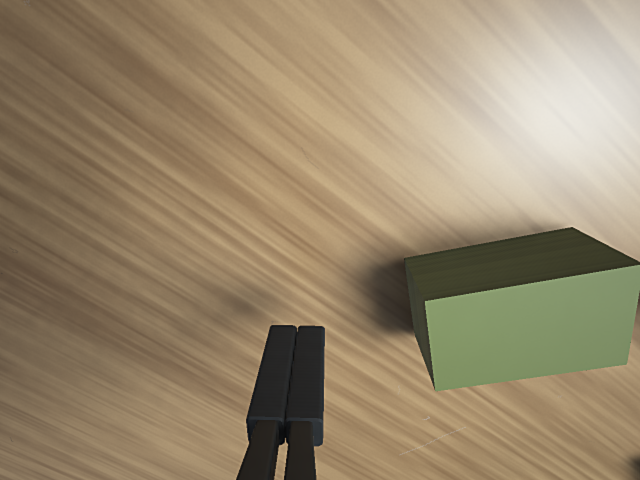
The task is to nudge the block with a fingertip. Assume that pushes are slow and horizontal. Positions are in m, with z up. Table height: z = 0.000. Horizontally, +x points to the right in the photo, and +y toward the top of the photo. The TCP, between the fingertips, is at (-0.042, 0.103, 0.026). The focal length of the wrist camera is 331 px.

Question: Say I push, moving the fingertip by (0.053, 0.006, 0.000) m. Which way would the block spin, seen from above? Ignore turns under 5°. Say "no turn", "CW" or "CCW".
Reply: no turn

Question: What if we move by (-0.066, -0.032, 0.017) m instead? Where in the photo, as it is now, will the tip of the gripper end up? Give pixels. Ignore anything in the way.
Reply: (119, 432)

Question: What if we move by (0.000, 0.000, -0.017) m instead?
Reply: (301, 309)

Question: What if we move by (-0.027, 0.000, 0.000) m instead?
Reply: (226, 335)

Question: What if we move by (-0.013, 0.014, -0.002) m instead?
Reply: (262, 302)

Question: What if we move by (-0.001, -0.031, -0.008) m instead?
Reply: (298, 382)

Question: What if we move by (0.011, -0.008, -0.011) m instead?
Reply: (327, 333)
